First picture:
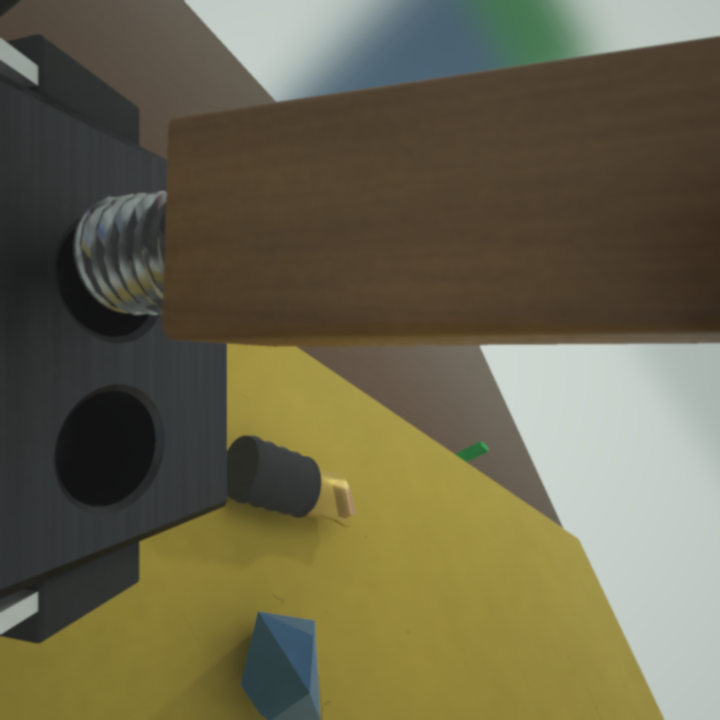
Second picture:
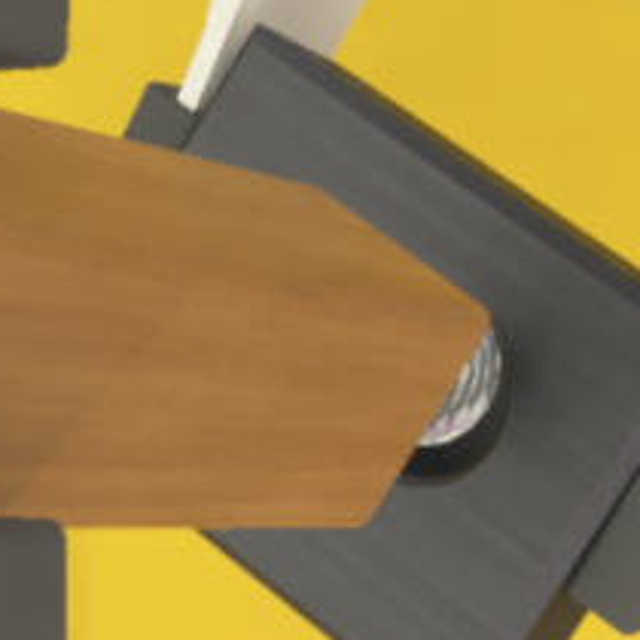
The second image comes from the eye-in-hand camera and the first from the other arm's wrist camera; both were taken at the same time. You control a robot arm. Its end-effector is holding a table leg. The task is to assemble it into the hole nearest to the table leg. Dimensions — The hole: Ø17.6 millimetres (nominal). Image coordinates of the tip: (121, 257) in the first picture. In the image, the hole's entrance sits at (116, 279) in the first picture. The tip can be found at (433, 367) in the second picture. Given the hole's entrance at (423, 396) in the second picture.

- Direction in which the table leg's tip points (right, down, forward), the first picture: [-0.92, -0.04, 0.39]
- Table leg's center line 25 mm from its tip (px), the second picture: (296, 350)
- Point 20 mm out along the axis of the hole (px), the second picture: (331, 389)
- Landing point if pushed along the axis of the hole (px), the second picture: (459, 370)
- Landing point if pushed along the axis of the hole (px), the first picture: (89, 261)
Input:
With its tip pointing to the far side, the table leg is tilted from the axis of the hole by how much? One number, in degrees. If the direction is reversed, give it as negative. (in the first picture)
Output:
-1
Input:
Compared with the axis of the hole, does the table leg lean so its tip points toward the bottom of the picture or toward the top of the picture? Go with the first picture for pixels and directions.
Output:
Up
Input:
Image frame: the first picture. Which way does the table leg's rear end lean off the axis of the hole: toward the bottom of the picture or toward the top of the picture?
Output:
Down
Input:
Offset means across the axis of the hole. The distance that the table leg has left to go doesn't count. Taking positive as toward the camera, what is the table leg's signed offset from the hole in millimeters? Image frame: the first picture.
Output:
+3.9 mm
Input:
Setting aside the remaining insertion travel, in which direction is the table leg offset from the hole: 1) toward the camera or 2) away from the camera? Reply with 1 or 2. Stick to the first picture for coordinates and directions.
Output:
1
